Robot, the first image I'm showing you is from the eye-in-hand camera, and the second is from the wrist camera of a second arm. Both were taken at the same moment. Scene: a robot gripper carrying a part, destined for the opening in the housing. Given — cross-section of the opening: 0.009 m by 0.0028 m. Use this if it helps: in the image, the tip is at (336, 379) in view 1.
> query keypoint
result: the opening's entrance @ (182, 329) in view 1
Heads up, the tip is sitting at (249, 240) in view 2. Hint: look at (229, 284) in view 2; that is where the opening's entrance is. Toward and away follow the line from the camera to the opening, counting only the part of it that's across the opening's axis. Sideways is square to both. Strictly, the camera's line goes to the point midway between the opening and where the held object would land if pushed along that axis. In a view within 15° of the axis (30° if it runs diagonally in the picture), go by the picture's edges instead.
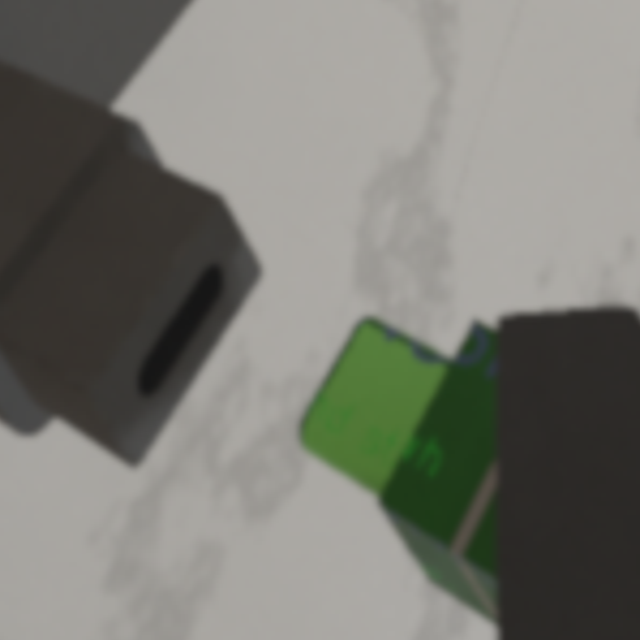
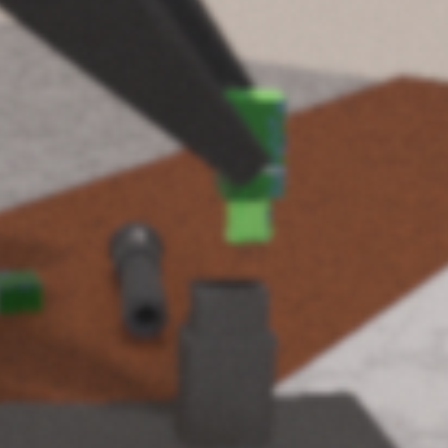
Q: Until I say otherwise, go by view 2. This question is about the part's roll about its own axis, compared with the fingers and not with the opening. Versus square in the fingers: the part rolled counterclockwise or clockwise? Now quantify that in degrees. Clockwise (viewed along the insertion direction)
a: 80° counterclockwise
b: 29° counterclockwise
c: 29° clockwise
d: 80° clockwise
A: b
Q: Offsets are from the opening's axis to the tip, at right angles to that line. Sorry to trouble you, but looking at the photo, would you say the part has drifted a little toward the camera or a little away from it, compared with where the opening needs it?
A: toward
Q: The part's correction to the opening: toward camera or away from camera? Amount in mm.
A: Away from camera, 2.0 mm.
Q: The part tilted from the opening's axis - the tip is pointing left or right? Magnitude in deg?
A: right, 2°
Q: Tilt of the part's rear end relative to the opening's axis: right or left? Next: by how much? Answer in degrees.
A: left, 2°
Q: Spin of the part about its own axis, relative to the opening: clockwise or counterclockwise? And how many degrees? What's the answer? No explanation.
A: counterclockwise, 3°
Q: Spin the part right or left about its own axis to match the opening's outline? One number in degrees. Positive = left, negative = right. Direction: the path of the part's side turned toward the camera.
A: 3
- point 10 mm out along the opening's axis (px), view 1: (293, 390)
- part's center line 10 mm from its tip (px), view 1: (459, 451)
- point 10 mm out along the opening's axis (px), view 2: (231, 237)
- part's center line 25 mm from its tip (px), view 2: (251, 117)
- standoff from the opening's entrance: 10.3 mm
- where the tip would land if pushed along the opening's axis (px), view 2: (246, 288)
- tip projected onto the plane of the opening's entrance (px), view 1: (223, 318)
